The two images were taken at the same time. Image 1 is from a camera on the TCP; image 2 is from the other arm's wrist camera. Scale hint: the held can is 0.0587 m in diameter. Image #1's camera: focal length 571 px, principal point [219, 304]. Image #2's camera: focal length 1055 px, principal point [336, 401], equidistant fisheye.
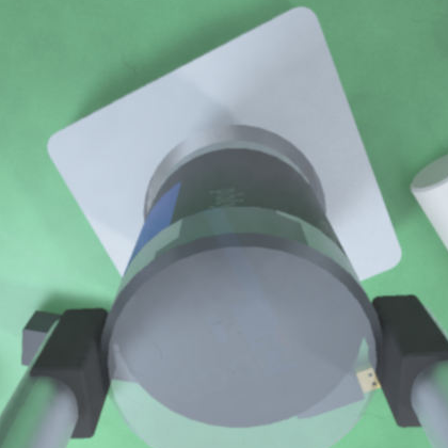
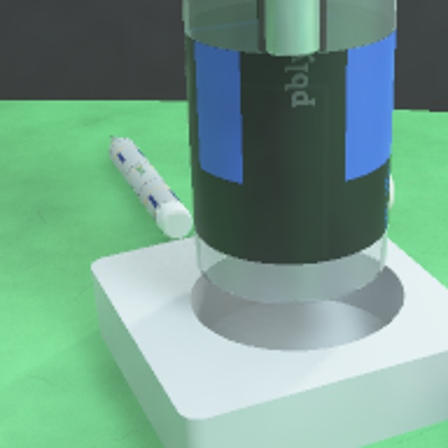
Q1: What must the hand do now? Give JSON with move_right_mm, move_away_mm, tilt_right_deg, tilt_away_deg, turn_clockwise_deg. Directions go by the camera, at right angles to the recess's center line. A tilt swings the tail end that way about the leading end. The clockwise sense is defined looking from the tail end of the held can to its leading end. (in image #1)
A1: {"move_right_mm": 0.1, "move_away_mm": 1.6, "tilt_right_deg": 0, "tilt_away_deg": -1, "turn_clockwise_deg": 0}
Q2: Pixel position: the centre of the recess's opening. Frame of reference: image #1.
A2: [234, 219]
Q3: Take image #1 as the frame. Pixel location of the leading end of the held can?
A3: [234, 224]
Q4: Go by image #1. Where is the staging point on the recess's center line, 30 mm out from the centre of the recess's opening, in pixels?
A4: [235, 246]
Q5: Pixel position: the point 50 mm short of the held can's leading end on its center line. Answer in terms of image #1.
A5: [237, 283]
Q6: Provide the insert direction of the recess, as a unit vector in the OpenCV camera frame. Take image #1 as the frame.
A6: [0.01, -0.44, 0.90]
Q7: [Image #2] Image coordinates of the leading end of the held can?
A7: [291, 259]
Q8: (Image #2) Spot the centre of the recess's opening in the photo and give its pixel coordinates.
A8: [297, 292]
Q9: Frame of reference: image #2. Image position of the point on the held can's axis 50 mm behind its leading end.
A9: [290, 107]
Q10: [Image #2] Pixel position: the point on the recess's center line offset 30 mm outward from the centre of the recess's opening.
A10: [295, 206]
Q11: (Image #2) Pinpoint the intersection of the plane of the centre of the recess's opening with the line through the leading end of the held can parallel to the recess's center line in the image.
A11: [292, 292]
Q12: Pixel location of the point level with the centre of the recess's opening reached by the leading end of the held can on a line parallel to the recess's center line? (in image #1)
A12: [234, 214]
